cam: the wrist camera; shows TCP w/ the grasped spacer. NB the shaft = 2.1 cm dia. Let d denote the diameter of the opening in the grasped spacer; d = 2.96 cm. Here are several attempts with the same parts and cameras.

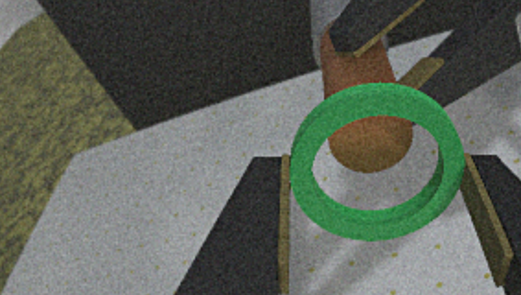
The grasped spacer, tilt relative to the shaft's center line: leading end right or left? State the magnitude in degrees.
0°
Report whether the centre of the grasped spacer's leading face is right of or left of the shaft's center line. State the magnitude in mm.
0 mm
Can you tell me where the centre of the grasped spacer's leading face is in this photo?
[375, 159]

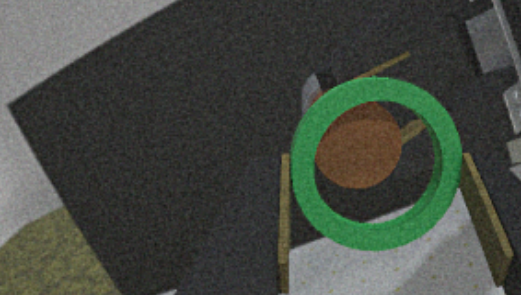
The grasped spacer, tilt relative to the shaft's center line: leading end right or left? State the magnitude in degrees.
Left, 6°
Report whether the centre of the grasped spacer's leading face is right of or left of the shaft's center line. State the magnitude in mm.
Right, 4 mm
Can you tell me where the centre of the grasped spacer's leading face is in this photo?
[373, 162]
